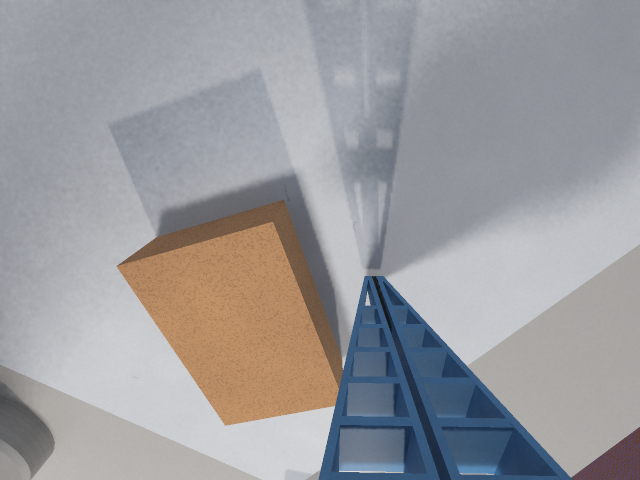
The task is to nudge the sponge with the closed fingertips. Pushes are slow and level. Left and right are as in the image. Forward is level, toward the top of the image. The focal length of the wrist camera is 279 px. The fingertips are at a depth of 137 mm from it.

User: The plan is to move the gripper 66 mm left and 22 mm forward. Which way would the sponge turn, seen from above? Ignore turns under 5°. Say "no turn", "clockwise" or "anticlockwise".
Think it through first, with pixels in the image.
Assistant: The push goes from (373, 281) to (233, 238).
In the image, it goes mostly left.
The center of mass is at (252, 322). Projected to the push's height, it's at (256, 309).
The push's line passes above the center of mass.
Pushing left, above the center of mass, turns it counterclockwise.
Answer: anticlockwise

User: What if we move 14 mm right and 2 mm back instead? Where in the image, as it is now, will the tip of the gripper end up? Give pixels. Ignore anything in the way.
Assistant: (401, 284)
